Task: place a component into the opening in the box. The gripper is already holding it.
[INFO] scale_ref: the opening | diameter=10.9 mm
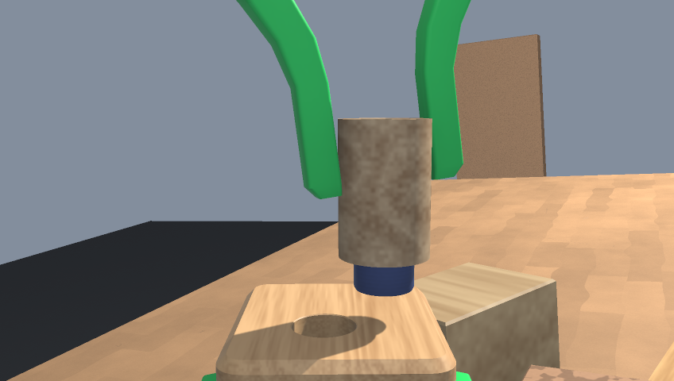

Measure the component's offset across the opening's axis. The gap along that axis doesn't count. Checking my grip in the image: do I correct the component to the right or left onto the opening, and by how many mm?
Left, 10.0 mm

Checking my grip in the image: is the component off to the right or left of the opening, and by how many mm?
Right, 10.0 mm

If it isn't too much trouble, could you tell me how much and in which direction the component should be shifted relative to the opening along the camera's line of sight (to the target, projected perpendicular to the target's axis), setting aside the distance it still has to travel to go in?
2.9 mm toward the camera

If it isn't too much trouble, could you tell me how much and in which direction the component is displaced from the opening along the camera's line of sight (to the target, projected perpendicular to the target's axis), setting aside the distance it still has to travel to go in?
2.9 mm away from the camera

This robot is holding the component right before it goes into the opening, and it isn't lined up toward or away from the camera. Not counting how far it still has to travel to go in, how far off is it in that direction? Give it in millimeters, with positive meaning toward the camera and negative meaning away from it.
-2.9 mm
